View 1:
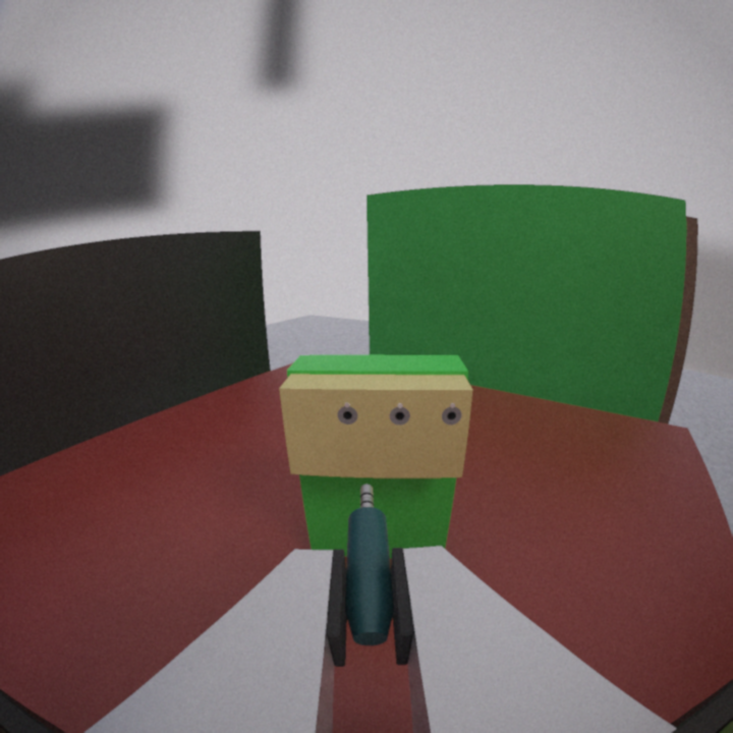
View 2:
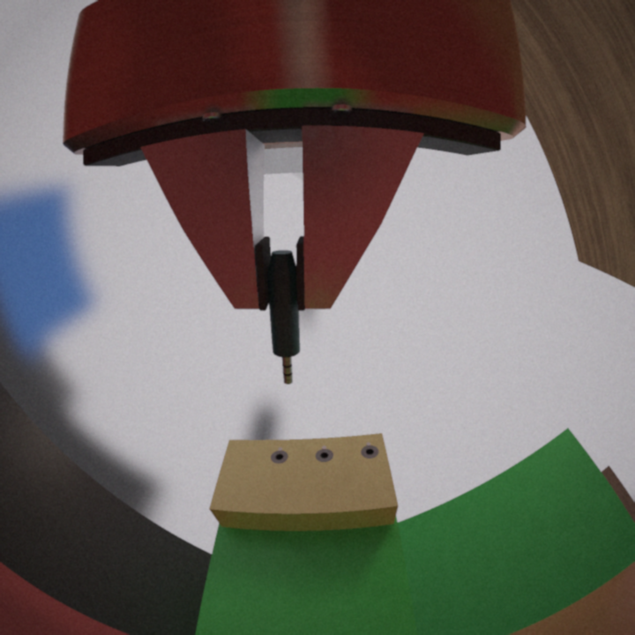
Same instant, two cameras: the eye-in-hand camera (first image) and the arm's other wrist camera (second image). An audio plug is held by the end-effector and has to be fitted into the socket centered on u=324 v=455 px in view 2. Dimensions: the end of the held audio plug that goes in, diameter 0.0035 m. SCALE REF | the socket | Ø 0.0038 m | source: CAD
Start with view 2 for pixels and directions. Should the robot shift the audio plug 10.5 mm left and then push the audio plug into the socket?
Not yet. That move goes the wrong way. Tilt the audio plug's tail end 5° left, pivoting on its tip. Shift the audio plug 10.5 mm right. Then slide it straight in.
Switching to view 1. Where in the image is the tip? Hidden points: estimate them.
[366, 487]
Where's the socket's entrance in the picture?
[399, 416]
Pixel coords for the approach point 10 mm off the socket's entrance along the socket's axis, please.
[400, 427]
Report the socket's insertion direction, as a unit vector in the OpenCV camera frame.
[0.07, -0.31, 0.95]
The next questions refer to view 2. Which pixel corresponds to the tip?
[288, 382]
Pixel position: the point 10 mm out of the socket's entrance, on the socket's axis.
[322, 441]
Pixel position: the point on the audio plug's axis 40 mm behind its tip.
[282, 278]
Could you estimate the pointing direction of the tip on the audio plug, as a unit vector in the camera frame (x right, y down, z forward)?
[0.00, 0.91, 0.41]
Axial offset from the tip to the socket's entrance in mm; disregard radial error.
45.0 mm
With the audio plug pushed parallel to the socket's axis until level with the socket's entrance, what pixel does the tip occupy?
[301, 458]
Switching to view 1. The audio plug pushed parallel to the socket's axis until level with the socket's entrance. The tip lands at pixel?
[374, 418]
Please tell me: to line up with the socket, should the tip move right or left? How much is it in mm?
right, 10.4 mm
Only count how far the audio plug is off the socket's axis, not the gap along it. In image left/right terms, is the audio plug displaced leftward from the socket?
Yes
